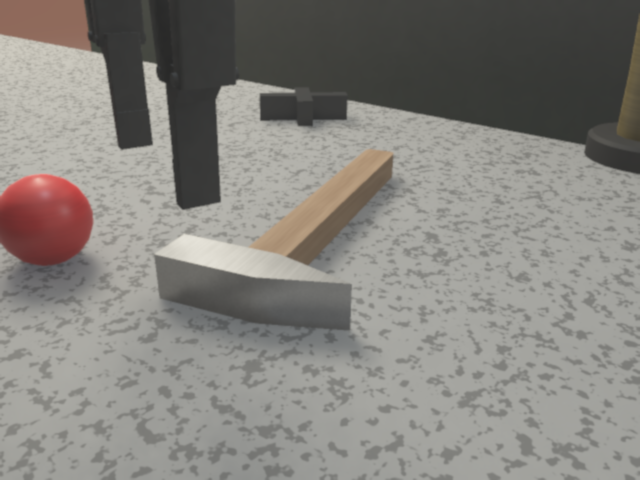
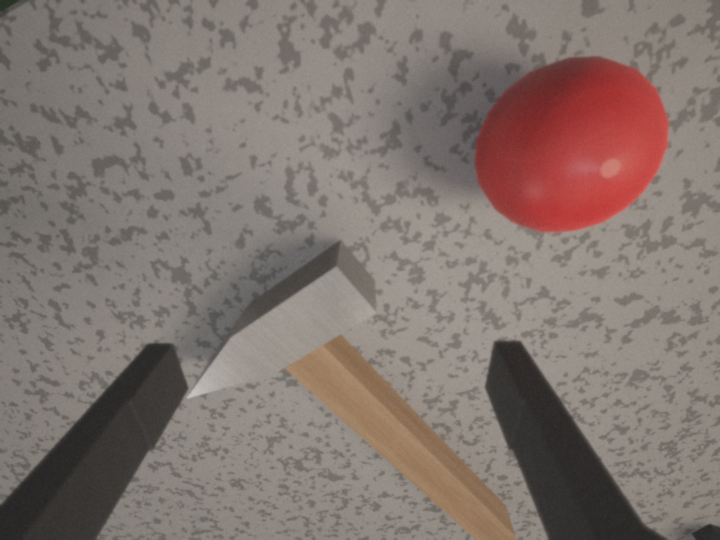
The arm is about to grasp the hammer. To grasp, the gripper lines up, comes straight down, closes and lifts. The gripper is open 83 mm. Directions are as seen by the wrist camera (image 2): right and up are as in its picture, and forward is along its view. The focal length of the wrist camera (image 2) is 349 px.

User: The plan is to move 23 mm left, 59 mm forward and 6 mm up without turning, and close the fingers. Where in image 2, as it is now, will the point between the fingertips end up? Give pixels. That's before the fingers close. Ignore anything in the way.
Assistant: [290, 316]

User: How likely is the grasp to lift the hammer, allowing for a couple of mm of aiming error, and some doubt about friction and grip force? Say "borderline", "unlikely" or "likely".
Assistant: likely
